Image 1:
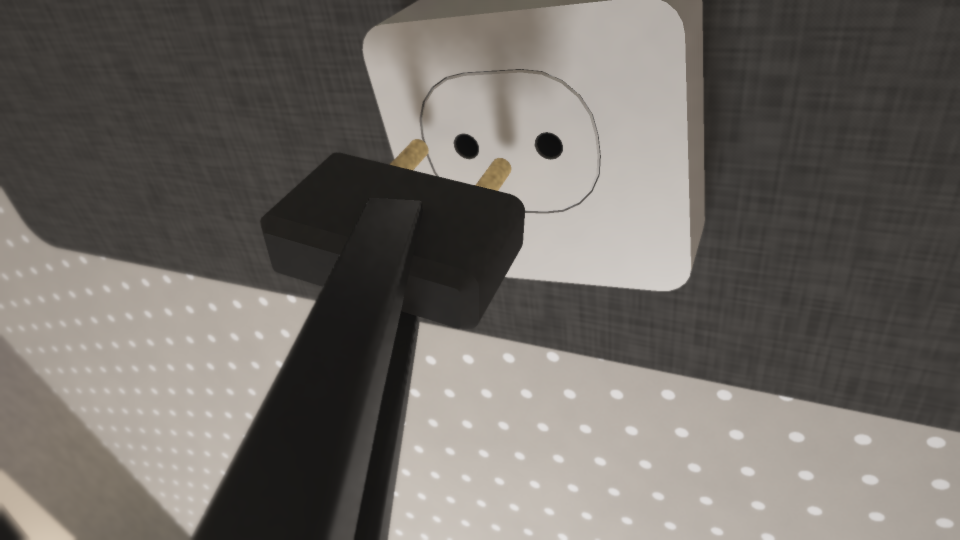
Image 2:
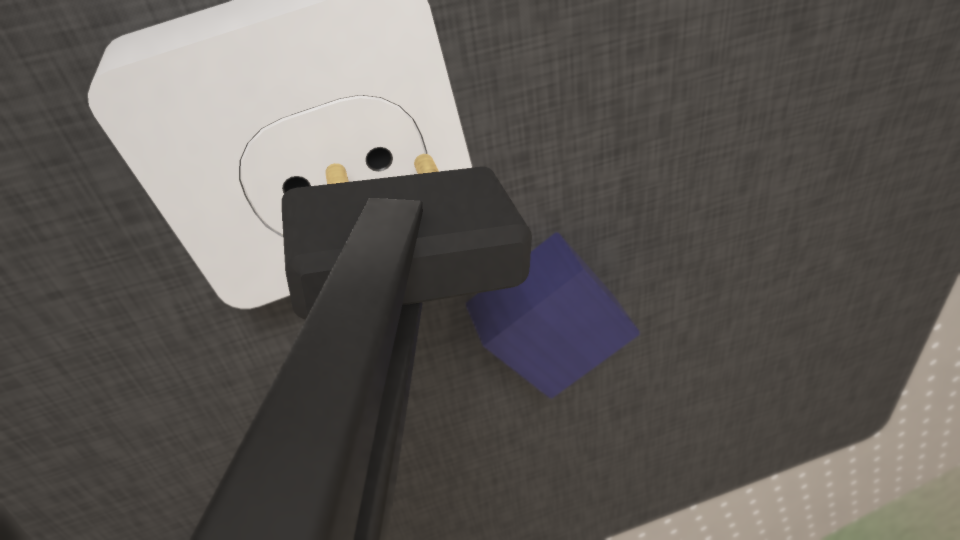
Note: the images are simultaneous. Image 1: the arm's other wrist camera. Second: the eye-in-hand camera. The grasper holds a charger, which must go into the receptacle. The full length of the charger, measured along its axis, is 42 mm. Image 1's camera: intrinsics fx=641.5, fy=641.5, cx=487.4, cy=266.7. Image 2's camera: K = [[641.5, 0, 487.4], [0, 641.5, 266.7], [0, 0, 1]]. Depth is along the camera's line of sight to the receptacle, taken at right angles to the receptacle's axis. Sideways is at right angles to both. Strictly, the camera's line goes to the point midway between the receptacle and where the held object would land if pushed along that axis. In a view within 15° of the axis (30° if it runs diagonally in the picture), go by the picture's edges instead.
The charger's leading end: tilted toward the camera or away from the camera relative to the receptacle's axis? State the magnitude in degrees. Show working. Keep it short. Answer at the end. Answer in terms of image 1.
If it were straight, the charger would be seen about 38° from end-on
It's seen about 39° from end-on
Its rear end leans 39 - 38 = 1° away from the camera, so its leading end points toward the camera
Answer: Toward, 1°
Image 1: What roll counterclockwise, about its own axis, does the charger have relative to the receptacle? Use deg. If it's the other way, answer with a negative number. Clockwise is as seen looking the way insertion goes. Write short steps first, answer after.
Across its leading end, its midline runs from [411, 144] to [511, 167]
Matched to the receptacle, that would run from [414, 156] to [510, 155]
So it's rolled about 14° clockwise
Answer: -14
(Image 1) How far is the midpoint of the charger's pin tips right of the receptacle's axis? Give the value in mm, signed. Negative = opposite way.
-5.8
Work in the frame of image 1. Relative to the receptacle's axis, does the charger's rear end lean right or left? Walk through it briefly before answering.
Leading end at [460, 156]
10 mm back along its center line: [440, 180]
If it were straight, that would be at [439, 178]
The difference has a component of 2.1 px right
At about 5.01 px/mm, that's 2.1 / 5.01 = 0.4 mm
Its rear end leans asin(0.4 / 10) = 2° that way, so its leading end points left
Answer: Right
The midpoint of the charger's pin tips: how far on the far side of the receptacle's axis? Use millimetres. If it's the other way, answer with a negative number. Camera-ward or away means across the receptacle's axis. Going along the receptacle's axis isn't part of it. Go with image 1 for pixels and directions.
7.1
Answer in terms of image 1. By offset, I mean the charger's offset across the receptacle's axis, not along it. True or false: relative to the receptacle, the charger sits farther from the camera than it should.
True
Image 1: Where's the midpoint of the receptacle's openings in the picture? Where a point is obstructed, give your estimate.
[506, 146]
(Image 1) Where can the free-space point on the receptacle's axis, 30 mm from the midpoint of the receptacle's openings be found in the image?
[443, 221]
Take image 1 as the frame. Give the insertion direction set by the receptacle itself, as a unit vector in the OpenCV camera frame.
[0.39, -0.58, 0.72]
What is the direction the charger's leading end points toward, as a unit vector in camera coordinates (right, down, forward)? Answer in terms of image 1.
[0.37, -0.61, 0.70]
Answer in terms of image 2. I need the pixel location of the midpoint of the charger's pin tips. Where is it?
[380, 166]
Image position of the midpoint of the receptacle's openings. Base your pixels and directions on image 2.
[338, 173]
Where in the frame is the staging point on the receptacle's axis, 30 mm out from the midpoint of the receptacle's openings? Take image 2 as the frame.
[358, 252]
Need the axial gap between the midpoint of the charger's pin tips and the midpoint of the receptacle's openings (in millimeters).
3.8 mm
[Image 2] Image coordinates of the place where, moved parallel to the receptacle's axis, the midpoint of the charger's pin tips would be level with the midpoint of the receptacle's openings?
[377, 158]
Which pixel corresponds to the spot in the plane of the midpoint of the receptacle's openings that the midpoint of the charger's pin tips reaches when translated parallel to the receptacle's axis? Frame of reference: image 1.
[468, 148]
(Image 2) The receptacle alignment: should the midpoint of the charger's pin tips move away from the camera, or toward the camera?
Away
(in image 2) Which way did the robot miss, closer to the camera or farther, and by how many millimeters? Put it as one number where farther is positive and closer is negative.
-1.1 mm
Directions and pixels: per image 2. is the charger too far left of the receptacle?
no
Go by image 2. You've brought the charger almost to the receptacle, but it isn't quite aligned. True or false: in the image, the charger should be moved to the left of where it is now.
True
